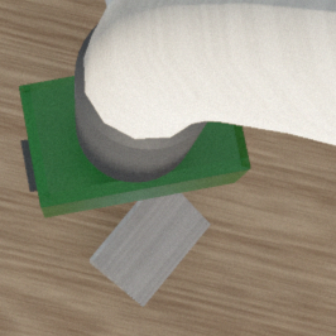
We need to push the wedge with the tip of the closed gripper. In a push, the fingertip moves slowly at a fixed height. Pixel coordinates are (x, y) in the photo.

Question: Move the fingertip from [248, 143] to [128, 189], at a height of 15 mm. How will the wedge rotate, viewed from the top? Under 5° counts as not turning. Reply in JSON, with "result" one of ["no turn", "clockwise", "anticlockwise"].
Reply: {"result": "anticlockwise"}
